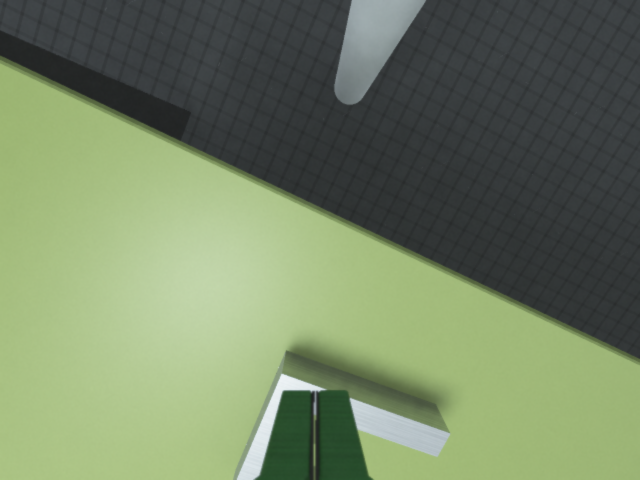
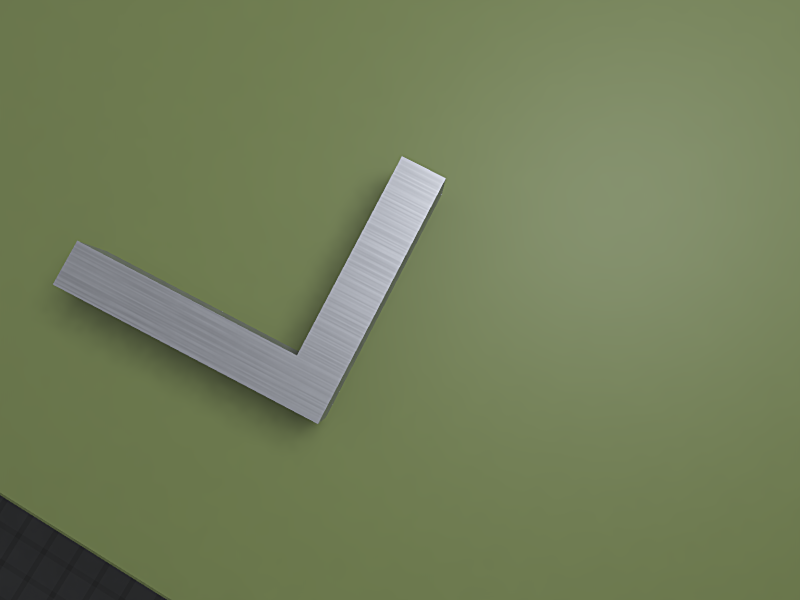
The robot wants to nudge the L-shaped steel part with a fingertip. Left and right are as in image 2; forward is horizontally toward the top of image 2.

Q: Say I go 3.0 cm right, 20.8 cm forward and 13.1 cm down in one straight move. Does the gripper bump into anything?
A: No.
